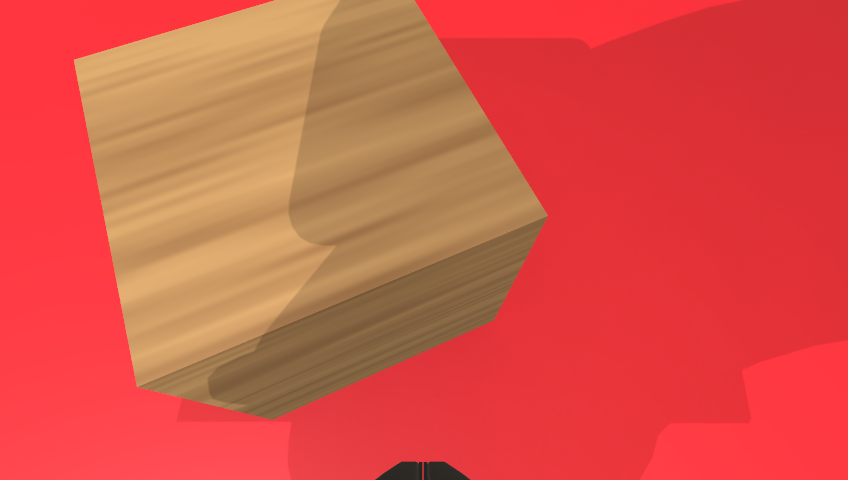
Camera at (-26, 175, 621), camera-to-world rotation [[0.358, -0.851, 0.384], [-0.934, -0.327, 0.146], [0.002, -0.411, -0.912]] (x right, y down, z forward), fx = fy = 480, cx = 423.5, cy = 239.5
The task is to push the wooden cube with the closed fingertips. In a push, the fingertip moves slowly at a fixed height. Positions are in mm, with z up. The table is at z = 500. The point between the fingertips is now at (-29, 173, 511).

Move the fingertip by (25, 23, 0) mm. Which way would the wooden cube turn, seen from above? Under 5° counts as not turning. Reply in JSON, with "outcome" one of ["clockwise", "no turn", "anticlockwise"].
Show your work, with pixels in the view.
The push goes from (423, 475) to (369, 324).
In the view, it goes mostly up.
The center of mass is at (326, 216). Projected to the push's height, it's at (340, 250).
The push's line passes through the center of mass.
Pushing up, through the center of mass, slides it with almost no turn.
Answer: {"outcome": "no turn"}
